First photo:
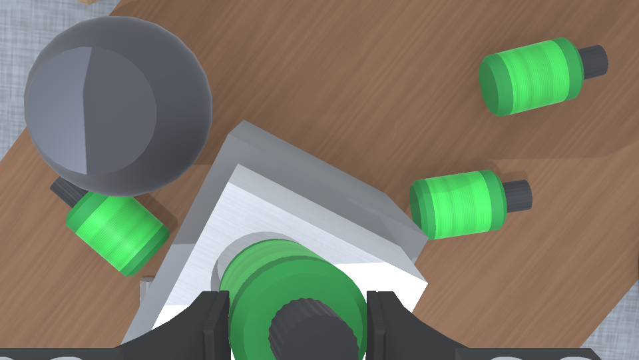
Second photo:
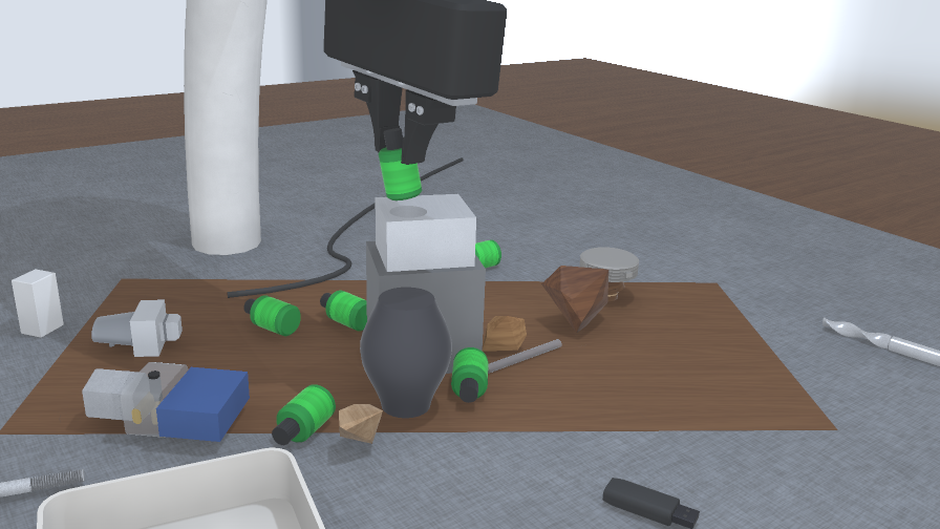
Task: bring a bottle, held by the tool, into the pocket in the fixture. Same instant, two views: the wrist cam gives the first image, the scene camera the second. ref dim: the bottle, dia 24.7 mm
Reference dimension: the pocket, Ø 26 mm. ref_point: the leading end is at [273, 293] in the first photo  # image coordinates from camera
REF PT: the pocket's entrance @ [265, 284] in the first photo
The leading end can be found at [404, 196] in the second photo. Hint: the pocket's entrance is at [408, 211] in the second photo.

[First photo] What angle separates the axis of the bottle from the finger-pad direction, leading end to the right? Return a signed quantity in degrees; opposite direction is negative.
-13
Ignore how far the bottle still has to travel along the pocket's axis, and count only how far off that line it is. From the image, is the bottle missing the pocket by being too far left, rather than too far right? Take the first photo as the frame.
No
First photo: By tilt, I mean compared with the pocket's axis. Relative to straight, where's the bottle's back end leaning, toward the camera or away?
It's leaning toward the camera.
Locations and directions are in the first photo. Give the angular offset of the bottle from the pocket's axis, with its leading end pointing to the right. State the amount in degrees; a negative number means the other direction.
-9
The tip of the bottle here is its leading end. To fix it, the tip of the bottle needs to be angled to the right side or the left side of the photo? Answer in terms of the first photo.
It needs to be angled to the right side.
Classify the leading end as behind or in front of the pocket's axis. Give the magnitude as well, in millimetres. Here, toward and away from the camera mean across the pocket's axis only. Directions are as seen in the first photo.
in front, 1.6 mm
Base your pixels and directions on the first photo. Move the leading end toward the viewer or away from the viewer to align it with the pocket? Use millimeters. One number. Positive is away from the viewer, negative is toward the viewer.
1.6
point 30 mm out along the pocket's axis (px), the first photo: [261, 332]
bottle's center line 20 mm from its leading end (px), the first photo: [289, 314]
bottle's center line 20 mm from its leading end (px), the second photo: [399, 168]
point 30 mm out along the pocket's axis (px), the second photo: [408, 169]
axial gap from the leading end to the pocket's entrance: 10.9 mm
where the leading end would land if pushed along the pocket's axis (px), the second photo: [404, 211]
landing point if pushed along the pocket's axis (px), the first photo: [274, 278]
